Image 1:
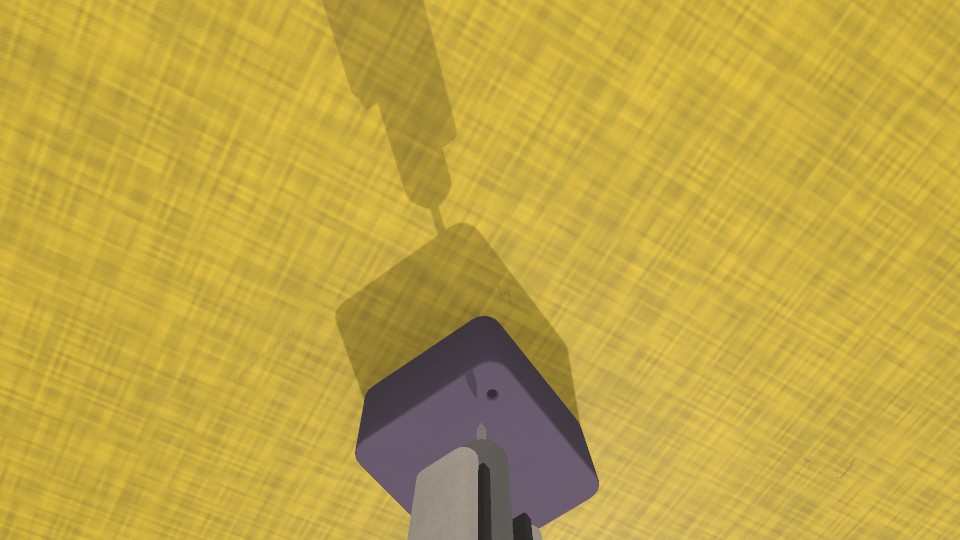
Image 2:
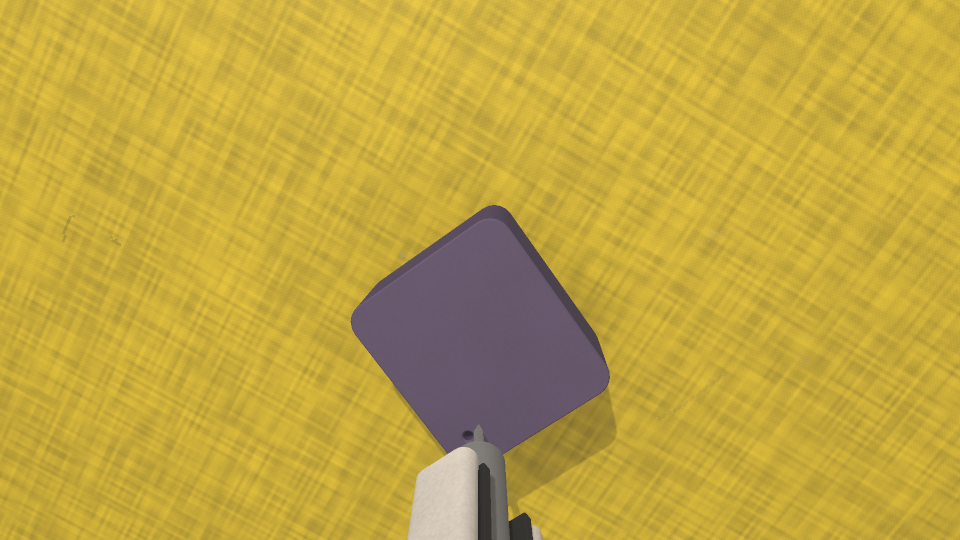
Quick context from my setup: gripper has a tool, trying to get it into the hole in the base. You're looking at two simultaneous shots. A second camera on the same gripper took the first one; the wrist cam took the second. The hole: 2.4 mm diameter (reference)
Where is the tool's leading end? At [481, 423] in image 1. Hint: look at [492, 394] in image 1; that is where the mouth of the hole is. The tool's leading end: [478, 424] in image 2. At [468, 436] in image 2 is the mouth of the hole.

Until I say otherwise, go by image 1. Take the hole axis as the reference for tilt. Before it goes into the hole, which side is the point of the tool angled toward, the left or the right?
It's angled toward the right.
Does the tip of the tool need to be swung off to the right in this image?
No.
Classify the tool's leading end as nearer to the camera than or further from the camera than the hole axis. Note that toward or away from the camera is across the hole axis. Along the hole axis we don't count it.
further
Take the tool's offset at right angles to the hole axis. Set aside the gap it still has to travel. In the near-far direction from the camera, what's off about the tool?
It's too far from the camera.
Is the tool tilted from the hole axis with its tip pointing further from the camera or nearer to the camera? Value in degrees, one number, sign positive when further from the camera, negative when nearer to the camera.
+5
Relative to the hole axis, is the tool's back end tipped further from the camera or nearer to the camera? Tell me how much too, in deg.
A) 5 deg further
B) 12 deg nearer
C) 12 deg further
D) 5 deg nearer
D
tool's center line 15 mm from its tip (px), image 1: [481, 460]
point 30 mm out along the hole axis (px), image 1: [504, 481]
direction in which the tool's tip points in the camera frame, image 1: [0.00, -0.30, 0.95]
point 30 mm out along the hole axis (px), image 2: [456, 508]
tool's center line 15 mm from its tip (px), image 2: [478, 462]
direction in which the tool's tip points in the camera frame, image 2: [0.00, -0.30, 0.95]
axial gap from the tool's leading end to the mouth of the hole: 4.0 mm
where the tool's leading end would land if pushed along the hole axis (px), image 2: [479, 417]
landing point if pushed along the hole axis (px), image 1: [480, 413]
